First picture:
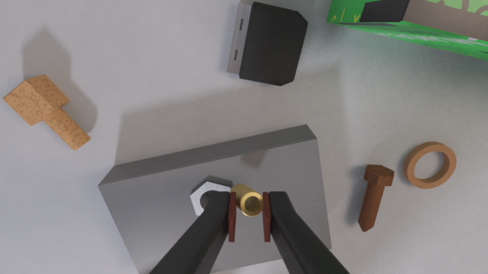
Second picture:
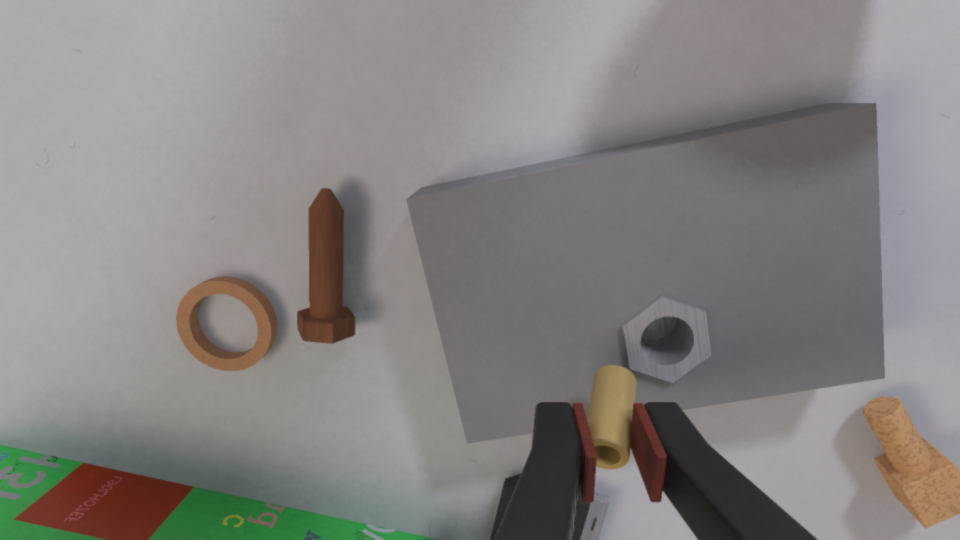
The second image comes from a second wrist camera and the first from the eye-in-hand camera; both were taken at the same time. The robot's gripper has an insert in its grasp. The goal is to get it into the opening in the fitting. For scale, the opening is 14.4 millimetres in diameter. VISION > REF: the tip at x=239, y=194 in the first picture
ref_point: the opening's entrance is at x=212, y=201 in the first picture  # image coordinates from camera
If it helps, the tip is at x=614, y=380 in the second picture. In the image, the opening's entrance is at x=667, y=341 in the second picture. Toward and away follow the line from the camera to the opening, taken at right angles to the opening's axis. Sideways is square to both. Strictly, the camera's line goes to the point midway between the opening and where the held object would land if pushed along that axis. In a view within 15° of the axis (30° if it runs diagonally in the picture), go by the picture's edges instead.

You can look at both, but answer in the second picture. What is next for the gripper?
Tilt the insert's rear end 20 deg right and 14 deg towards the camera, pivoting on its tip. Shift the insert 0.017 m right and 0.001 m towards the camera. Then guide it straight in.
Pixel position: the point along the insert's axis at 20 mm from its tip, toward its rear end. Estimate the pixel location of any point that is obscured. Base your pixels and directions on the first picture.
x=249, y=202
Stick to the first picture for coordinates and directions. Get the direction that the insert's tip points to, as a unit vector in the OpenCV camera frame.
[-0.25, -0.01, 0.97]
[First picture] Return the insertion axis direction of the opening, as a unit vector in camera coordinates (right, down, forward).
[-0.05, -0.37, 0.93]
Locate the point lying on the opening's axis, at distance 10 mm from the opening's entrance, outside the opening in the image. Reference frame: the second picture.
x=676, y=356
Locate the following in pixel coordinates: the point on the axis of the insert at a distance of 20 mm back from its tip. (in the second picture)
x=607, y=440
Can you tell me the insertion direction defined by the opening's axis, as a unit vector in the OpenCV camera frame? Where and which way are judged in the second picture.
[0.05, -0.28, 0.96]
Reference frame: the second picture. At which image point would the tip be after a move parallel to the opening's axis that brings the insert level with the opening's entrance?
x=611, y=368
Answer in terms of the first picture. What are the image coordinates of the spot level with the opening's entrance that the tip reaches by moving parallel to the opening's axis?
x=239, y=187
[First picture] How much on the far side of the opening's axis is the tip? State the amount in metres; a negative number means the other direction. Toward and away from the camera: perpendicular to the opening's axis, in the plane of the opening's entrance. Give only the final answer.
-0.009
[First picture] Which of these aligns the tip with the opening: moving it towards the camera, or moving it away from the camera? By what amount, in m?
away, 0.009 m
